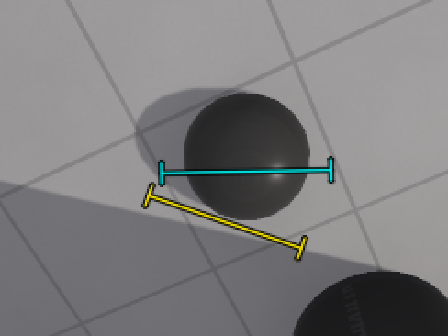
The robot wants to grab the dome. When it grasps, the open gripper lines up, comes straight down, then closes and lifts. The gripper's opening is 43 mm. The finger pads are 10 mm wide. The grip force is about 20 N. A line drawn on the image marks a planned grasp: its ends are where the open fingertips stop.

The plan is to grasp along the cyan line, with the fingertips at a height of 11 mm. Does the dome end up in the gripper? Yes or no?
No
